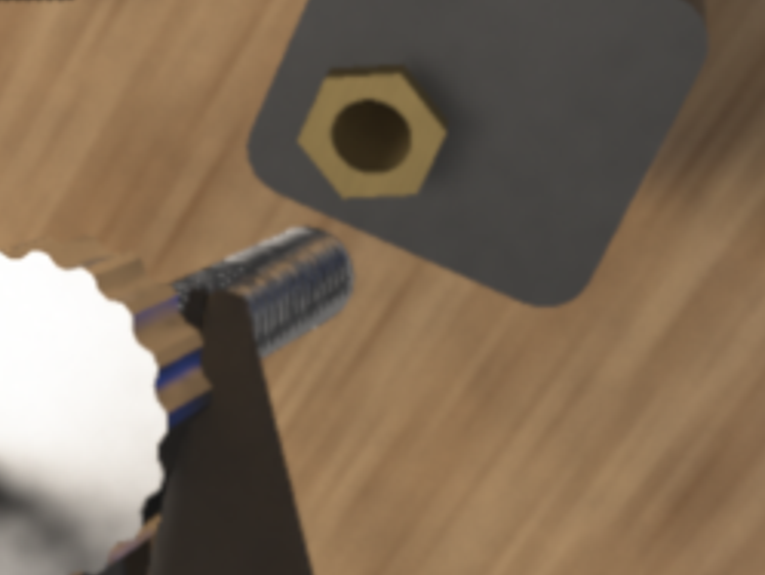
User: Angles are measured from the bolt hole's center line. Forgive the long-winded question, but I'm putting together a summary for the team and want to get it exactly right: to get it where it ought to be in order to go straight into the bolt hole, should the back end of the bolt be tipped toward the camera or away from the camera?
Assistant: Away
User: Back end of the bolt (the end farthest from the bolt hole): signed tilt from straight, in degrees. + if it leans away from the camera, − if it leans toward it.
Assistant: -14°
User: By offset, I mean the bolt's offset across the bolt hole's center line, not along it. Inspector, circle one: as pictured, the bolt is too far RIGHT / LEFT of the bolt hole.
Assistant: Left
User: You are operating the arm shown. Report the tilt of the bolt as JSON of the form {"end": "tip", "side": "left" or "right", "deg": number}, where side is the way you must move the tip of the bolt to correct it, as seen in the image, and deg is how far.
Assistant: {"end": "tip", "side": "left", "deg": 19}
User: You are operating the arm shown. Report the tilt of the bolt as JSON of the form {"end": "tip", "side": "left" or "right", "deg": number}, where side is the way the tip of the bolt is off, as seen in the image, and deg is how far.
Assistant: {"end": "tip", "side": "right", "deg": 19}
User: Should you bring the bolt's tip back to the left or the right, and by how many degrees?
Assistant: The left, 19°
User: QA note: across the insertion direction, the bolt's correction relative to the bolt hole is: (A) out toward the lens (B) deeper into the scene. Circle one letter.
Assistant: B
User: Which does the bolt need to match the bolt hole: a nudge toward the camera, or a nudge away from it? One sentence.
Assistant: It needs a nudge away from the camera.
